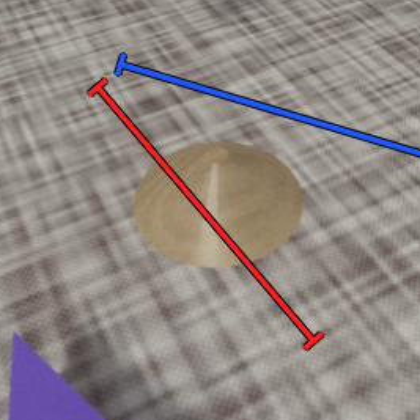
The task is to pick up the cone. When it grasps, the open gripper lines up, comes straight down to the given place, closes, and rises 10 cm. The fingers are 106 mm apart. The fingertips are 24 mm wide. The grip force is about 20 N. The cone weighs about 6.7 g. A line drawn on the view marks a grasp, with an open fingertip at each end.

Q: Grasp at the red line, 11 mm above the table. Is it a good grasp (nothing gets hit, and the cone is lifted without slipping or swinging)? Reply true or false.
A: false
